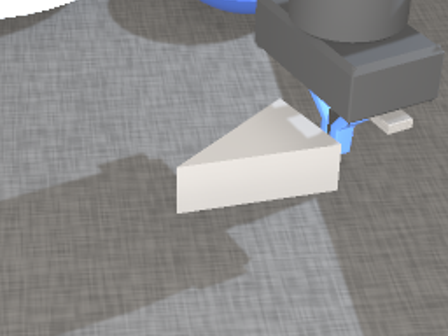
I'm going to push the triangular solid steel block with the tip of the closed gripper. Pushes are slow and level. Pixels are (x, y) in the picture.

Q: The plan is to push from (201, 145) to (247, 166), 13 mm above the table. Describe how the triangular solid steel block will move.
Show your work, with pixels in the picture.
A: In the picture, it goes mostly right.
The center of mass is at (265, 158).
The push's line passes below the center of mass.
Pushing right, below the center of mass, turns it counterclockwise.
Answer: It slides, and turns counterclockwise by about 30° (seen from above).
